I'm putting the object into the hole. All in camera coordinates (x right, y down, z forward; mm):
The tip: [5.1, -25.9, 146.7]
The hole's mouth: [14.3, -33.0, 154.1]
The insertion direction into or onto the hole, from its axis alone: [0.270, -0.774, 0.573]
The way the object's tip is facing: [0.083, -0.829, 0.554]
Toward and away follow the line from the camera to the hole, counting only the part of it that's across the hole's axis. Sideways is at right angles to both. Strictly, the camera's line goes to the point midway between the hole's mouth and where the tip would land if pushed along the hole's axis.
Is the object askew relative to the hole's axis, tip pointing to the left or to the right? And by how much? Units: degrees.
Left, 11.2°
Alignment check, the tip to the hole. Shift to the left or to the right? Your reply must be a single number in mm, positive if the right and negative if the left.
6
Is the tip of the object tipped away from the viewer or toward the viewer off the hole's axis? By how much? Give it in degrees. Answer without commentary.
Toward, 0.5°
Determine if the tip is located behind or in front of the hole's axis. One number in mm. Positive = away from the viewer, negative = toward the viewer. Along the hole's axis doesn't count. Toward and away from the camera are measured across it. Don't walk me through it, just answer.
0
